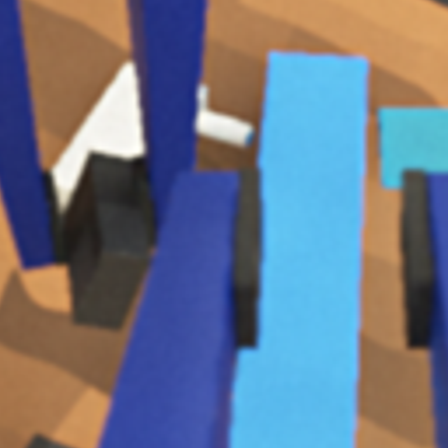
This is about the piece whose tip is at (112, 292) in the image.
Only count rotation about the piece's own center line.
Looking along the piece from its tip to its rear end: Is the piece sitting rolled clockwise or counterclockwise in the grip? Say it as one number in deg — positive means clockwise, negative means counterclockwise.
24

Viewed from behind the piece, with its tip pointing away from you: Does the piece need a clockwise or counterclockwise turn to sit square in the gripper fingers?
clockwise
